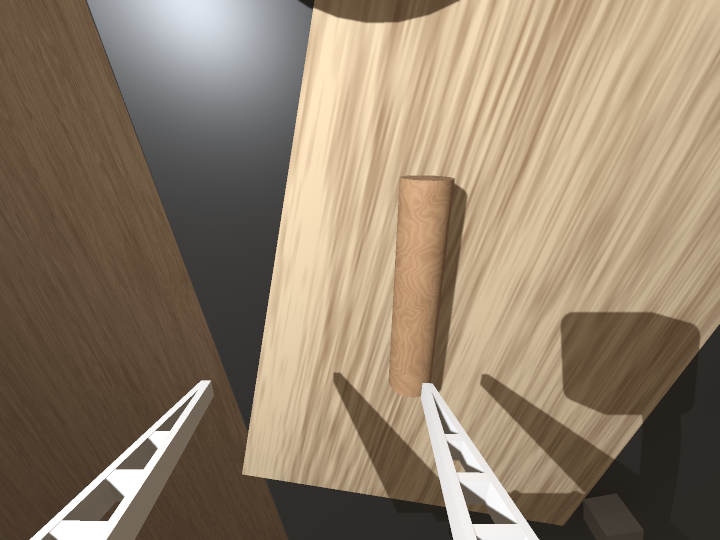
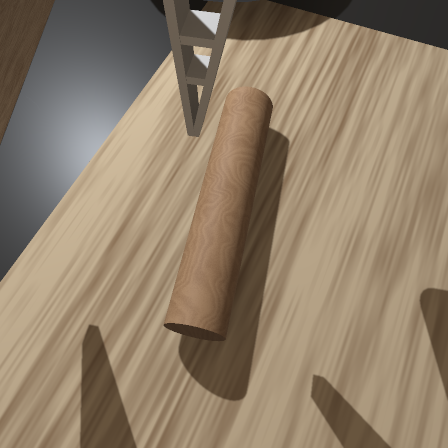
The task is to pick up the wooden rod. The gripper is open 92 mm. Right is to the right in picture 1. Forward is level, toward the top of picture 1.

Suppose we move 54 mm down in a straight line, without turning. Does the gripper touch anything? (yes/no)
no
